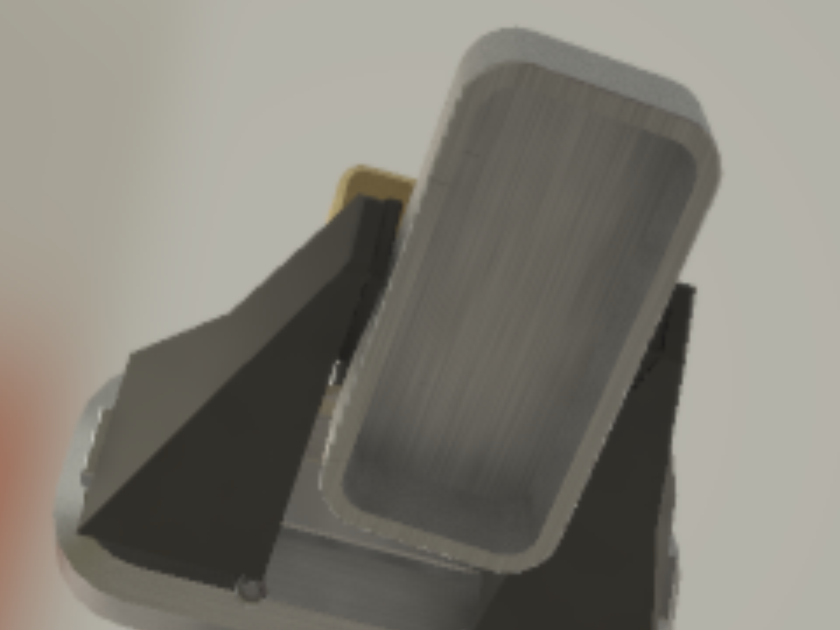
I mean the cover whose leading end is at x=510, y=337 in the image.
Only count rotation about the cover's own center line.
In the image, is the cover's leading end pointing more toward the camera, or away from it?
toward
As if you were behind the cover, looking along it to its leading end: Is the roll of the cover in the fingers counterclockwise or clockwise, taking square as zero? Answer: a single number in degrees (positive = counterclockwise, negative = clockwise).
+3
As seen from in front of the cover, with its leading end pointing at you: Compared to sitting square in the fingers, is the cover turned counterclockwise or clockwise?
clockwise
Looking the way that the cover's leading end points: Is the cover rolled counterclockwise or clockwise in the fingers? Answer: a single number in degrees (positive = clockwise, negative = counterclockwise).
-3
